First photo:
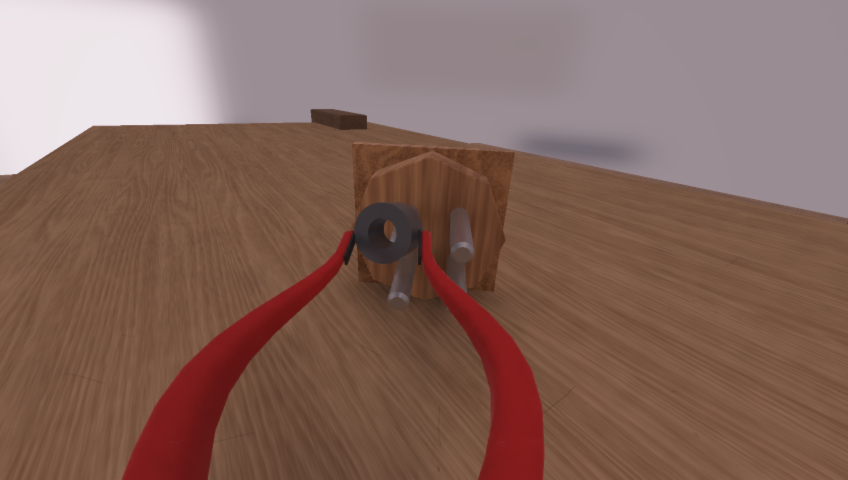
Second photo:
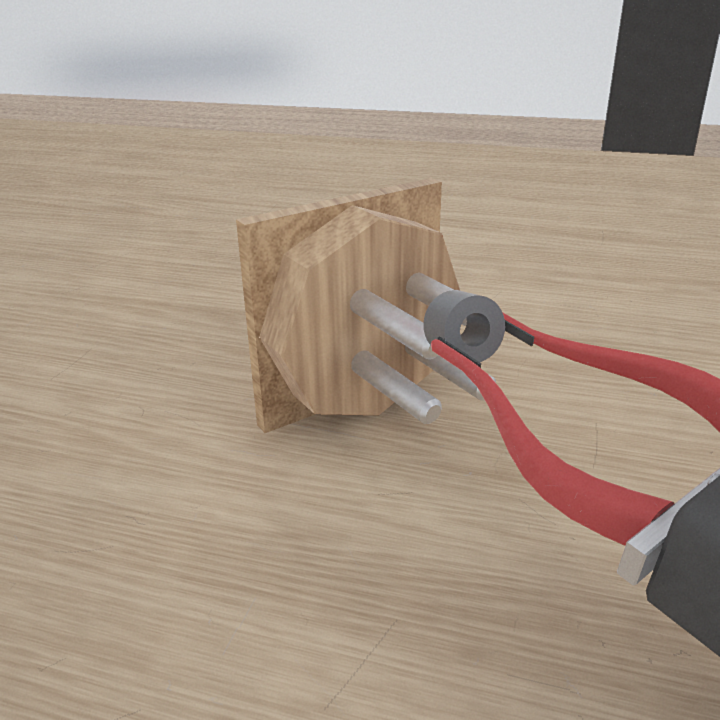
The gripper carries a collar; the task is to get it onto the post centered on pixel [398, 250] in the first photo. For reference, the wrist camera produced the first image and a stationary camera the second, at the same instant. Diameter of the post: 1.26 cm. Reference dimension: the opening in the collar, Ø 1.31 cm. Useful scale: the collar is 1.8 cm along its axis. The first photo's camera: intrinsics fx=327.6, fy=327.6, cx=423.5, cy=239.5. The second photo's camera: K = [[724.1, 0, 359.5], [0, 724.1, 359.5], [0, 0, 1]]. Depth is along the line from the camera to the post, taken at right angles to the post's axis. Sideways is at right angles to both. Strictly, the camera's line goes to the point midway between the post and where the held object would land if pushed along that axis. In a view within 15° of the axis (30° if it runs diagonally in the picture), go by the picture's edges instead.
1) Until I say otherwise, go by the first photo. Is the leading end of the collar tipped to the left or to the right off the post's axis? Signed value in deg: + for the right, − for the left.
16

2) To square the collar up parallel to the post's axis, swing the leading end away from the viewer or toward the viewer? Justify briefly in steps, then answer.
Leading end at (396, 229)
10 mm back along its center line: (389, 231)
If it were straight, that would be at (393, 237)
The difference has a component of 4.1 px toward the viewer
At about 2.0 px/mm, that's 4.1 / 2.0 = 2.0 mm
Its tail end leans asin(2.0 / 10) = 12° that way, so its leading end points away from the viewer
So: Toward

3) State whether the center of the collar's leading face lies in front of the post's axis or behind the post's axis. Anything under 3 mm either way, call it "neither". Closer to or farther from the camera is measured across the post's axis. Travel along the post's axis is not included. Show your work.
The first photo: leading end at (396, 229), post at (398, 250)
The second photo: leading end at (452, 322), post at (436, 347)
Let g be the gap along the axis, d the offset away from the first photo's camera, and s the offset to the right in the first photo
s ≈ -4.2 mm
In the first photo it looks -9.3 mm out along the axis: 0.46 g + 0.89 d + 0.02 s = -9.3
In the second photo it looks 0.2 mm out along the axis: 0.74 g + 0.26 d + 0.61 s = 0.2
Solving: g = 9.0 mm, d = -15.0 mm
So: In front

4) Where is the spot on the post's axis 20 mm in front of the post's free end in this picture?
(392, 268)

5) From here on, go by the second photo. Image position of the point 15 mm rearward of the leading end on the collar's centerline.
(470, 328)

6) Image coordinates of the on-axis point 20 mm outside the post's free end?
(467, 367)

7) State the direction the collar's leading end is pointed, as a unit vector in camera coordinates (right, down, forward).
[-0.36, -0.20, 0.91]

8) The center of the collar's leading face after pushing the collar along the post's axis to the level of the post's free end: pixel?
(438, 314)

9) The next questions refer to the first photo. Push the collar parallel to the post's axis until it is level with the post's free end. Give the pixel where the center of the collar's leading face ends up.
(399, 222)

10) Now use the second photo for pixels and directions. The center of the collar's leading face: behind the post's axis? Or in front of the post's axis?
In front

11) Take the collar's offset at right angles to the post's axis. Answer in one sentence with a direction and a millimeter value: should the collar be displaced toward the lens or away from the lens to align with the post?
It should be displaced 9.4 mm away from the lens.

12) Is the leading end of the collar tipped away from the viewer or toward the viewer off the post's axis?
Away

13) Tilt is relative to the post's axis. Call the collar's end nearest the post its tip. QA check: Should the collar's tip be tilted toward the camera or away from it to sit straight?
The tip should be tilted 19° toward the camera.
